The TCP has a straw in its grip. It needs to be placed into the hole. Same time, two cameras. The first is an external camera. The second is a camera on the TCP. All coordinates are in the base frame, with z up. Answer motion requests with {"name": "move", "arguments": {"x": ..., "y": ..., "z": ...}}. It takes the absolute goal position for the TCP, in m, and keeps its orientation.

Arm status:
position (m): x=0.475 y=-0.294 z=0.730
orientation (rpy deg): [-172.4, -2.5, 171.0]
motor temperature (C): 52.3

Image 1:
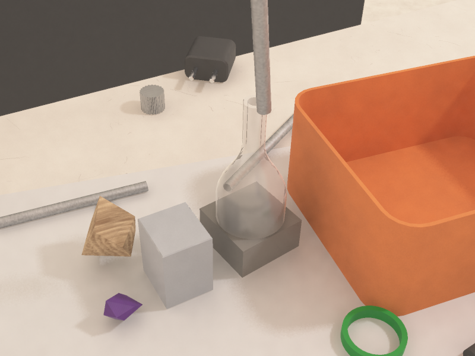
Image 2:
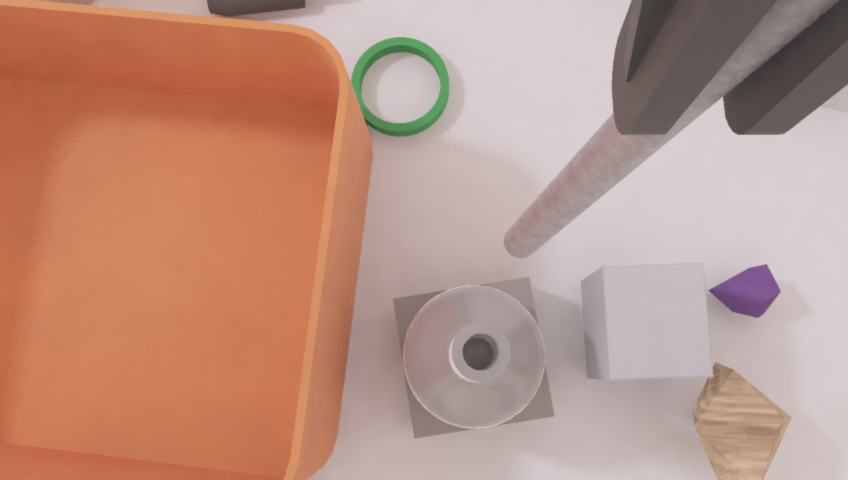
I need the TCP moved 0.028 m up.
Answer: {"name": "move", "arguments": {"x": 0.475, "y": -0.294, "z": 0.758}}
